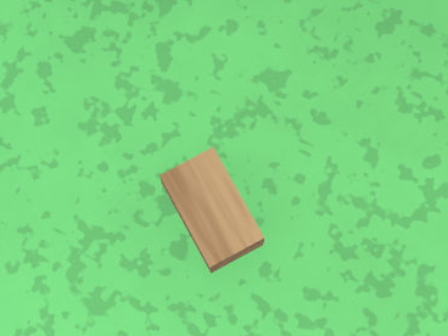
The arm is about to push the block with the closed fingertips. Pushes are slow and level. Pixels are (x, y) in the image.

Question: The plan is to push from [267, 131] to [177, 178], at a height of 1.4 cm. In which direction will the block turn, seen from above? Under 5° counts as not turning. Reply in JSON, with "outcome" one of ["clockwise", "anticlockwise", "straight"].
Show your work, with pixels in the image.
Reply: In the image, it goes mostly left.
The center of mass is at [212, 210].
The push's line passes above the center of mass.
Pushing left, above the center of mass, turns it counterclockwise.
Answer: {"outcome": "anticlockwise"}
